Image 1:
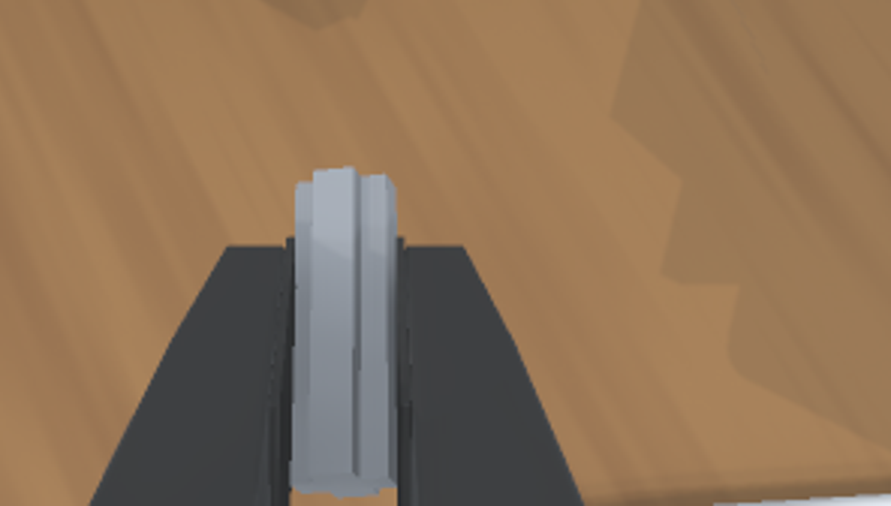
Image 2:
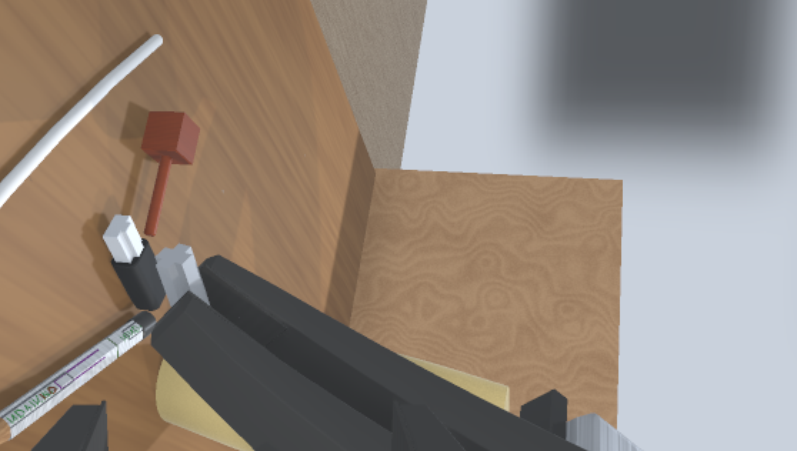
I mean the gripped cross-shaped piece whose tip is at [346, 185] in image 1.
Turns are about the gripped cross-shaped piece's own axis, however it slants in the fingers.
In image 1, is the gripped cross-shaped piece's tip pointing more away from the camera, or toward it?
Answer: away
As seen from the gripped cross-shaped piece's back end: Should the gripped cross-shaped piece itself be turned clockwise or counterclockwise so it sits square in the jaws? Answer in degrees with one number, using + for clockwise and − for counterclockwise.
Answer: 15
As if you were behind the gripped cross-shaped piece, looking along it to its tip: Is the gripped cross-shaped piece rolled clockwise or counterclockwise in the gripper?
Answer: counterclockwise
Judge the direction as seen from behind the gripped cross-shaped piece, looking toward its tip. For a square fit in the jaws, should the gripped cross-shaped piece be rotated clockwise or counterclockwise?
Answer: clockwise
